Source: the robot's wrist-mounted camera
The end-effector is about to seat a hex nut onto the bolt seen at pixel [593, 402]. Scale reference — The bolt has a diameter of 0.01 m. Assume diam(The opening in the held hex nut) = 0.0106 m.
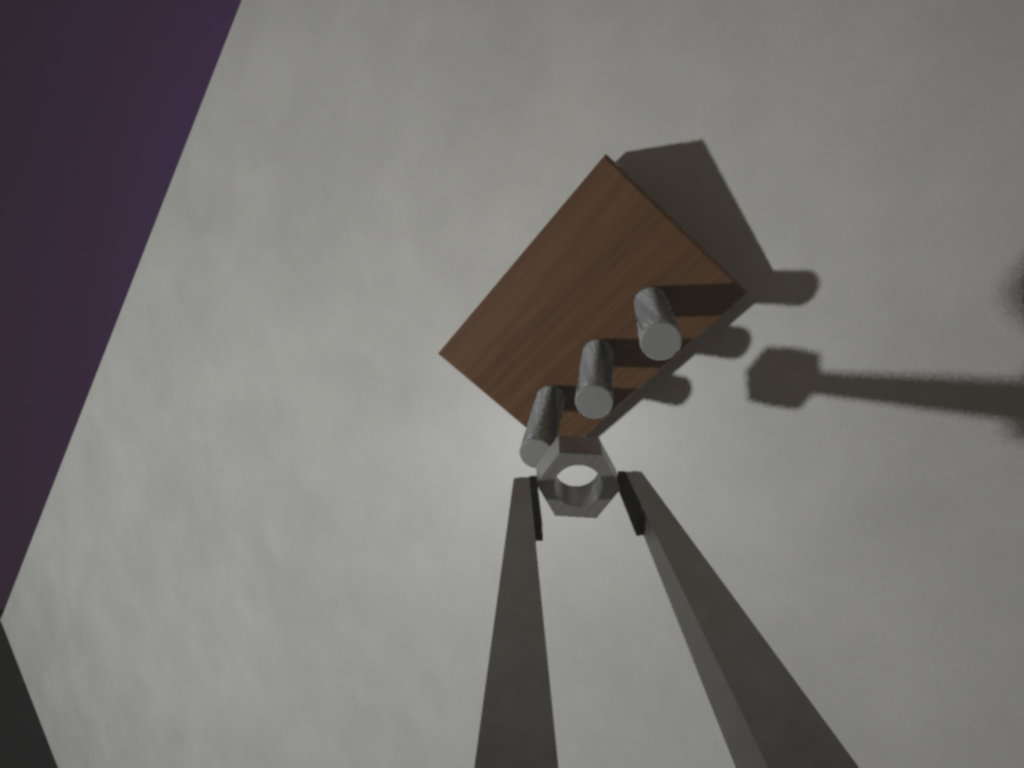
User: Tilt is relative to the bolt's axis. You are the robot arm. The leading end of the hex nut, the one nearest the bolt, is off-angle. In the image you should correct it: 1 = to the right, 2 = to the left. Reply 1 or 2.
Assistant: 1
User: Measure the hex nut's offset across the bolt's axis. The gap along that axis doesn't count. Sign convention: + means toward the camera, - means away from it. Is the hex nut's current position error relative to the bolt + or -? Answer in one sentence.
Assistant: The error is -.
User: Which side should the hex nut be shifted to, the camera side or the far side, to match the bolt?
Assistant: The camera side, 9 mm.
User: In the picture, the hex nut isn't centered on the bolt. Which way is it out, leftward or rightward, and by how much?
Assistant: Leftward, 3 mm
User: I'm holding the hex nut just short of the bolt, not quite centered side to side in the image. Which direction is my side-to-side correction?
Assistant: Rightward.
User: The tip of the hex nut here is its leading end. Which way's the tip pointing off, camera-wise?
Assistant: Away from the camera.
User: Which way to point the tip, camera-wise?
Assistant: Toward the camera.
